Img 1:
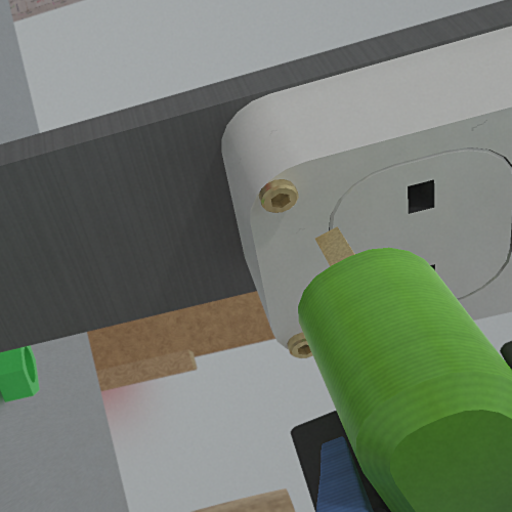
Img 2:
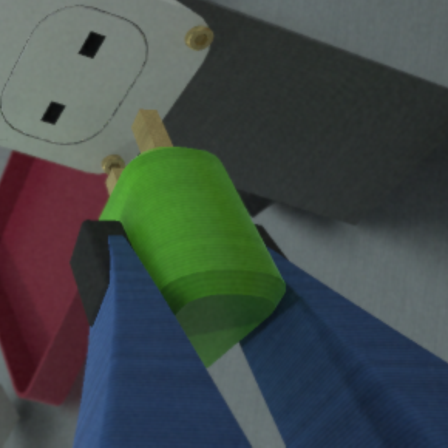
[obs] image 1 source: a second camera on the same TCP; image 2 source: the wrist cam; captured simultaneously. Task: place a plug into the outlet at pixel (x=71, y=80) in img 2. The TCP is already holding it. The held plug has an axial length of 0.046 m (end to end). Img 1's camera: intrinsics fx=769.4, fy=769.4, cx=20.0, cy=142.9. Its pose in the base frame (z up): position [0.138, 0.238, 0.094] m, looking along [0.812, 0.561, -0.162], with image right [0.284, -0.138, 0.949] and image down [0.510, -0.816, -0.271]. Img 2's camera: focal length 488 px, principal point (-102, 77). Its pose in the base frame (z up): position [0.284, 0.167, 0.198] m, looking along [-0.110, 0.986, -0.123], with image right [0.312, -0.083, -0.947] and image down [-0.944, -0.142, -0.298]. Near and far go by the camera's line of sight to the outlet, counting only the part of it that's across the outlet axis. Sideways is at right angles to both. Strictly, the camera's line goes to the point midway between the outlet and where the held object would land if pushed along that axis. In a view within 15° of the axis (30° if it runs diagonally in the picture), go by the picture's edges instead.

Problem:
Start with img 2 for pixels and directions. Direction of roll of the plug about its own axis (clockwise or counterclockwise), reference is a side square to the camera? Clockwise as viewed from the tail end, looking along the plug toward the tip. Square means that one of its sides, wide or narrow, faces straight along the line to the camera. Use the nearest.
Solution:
Clockwise

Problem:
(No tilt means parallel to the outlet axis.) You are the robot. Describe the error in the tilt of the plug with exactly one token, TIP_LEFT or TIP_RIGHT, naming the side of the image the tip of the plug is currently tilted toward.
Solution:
TIP_RIGHT

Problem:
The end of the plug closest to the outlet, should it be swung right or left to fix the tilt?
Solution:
It should be swung left.

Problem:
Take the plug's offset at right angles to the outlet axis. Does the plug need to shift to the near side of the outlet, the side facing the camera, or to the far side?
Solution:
near

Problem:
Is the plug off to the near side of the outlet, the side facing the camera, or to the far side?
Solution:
far

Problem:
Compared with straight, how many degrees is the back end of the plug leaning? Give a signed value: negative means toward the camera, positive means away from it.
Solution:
+9.6°

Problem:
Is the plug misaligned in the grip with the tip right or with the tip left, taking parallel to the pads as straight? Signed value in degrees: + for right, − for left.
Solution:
+3.1

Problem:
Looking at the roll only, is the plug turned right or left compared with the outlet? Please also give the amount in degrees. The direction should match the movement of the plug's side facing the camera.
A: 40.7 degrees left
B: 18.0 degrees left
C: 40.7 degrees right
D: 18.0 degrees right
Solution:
B

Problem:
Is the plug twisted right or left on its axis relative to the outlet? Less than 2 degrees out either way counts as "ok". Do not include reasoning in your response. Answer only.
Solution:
Left
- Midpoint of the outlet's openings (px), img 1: (422, 239)
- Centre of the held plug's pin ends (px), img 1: (365, 292)
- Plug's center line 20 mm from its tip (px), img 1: (412, 371)
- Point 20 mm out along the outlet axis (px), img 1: (477, 324)
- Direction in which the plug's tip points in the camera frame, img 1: [0.07, -0.39, 0.92]
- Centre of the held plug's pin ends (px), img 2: (128, 147)
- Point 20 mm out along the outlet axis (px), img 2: (96, 119)
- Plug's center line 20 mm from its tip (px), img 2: (153, 215)
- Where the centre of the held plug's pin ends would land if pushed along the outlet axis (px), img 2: (108, 117)
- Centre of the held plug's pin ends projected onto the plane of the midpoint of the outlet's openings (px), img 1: (334, 234)

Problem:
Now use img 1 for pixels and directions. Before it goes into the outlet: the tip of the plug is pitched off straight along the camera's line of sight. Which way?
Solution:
Away from the lens
